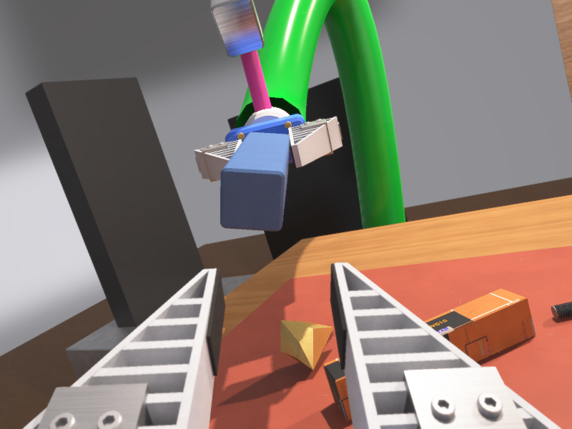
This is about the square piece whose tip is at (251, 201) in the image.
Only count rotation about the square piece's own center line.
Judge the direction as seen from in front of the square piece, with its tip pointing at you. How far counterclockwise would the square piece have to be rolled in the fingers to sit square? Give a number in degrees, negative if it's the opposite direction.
16
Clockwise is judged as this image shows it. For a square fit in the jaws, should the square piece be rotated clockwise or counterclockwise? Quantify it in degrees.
16° counterclockwise
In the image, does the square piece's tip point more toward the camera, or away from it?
toward
